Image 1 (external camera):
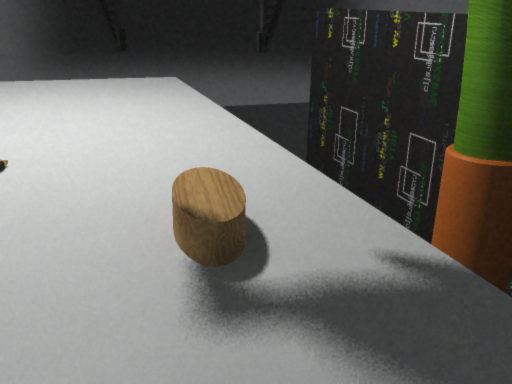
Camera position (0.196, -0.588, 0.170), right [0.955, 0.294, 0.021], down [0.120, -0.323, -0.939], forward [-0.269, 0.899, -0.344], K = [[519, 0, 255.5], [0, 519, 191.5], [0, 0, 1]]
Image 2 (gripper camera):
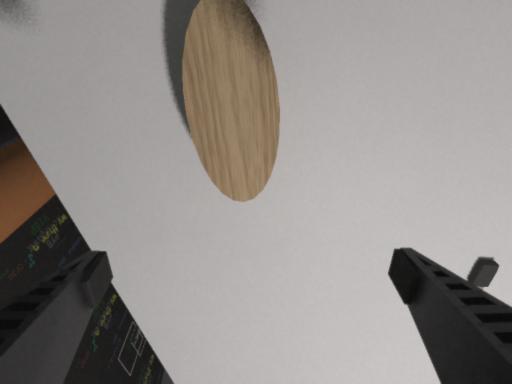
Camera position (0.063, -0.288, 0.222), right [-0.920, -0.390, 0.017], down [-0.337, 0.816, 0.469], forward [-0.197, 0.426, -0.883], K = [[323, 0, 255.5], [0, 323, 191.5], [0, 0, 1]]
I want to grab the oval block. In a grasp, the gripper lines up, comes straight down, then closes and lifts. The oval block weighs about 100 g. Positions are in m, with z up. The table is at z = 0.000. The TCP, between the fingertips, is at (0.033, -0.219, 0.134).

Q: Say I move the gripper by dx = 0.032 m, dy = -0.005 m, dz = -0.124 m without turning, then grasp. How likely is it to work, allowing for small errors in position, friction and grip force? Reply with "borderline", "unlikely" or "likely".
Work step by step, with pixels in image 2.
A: Open fingertips: (133, 119) and (281, 118)
Their height above the table: 0.009 m
Way in: clear.
The fingers overlap it by 0.023 m from their tips.
Width at the pads: 0.053 m
Once gripped, the pads press on it head-on.
Weight: about 100 g
Center of mass: (234, 105), 0.011 m horizontally from the middle of where it's gripped
The pads can hold that.
Answer: likely

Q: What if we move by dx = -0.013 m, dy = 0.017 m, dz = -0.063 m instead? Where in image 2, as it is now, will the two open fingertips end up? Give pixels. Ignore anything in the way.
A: (171, 216) and (348, 214)

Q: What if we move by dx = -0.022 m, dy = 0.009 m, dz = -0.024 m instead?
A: (177, 256) and (400, 254)

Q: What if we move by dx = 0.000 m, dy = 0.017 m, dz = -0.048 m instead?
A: (140, 224) and (334, 222)

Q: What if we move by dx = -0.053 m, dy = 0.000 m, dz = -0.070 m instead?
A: (250, 209) and (420, 208)
